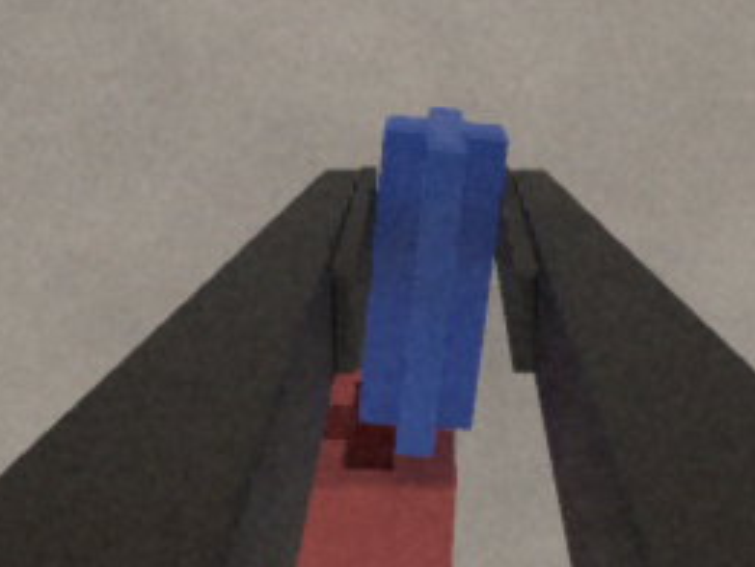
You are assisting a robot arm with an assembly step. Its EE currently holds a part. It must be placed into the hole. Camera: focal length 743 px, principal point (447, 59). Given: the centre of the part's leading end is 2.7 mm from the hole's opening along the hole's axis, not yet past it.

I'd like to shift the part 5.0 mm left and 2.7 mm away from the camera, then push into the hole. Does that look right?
No. Tilt the part's tail end 4 degrees left, pivoting on its leading end. Then make that move, and push it straight in.
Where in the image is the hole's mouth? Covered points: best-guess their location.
(373, 421)
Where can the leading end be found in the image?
(414, 418)
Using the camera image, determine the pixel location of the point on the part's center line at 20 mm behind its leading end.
(431, 266)
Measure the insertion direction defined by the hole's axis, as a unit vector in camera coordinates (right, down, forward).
[-0.04, 0.97, 0.24]
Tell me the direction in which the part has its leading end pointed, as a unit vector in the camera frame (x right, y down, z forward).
[-0.10, 0.97, 0.23]
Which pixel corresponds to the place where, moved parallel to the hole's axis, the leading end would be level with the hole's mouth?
(414, 437)
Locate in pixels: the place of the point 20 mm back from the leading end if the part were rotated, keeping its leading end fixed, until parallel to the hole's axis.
(420, 266)
